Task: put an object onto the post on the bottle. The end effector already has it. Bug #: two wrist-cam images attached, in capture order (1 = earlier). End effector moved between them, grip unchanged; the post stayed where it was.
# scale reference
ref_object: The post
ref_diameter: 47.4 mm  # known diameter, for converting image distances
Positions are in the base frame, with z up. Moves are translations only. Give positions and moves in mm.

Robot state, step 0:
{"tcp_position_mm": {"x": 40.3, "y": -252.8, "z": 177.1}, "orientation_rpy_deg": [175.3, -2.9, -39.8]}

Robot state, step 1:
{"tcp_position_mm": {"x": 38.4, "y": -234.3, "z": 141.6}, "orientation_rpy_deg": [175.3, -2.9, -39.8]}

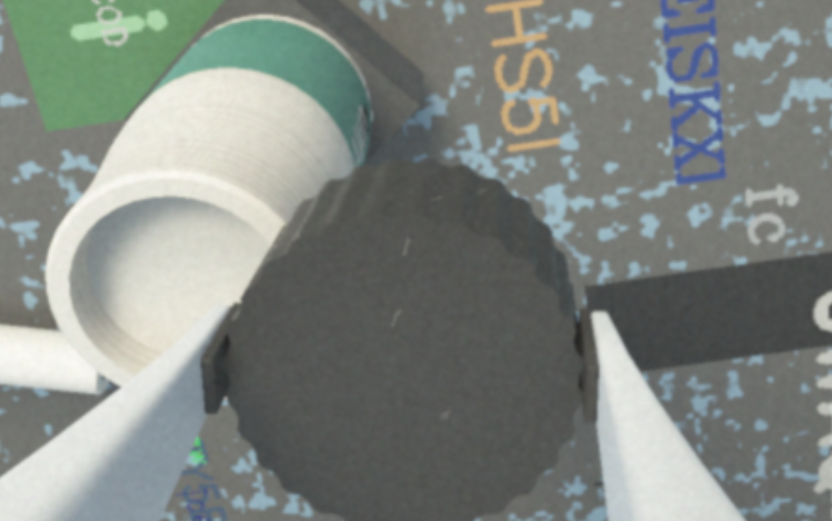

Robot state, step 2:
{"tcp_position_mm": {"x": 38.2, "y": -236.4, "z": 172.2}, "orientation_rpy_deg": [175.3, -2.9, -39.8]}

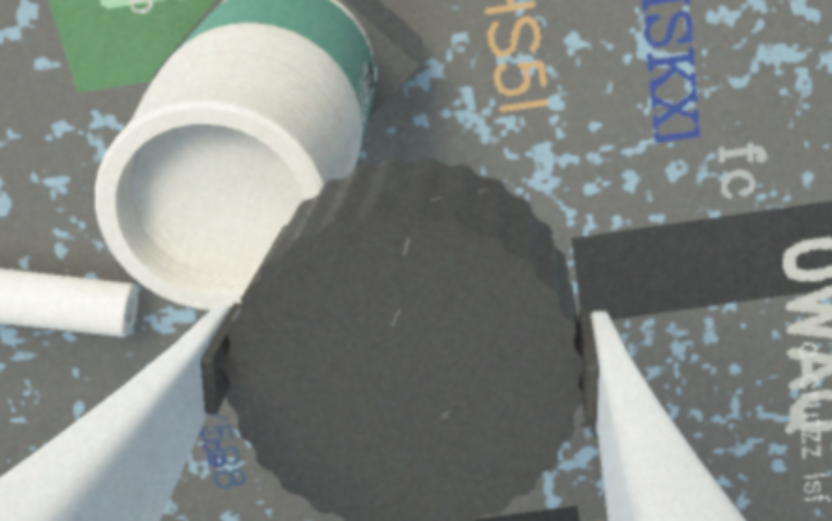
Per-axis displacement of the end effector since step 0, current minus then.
{"x": -2.1, "y": 16.4, "z": -4.9}
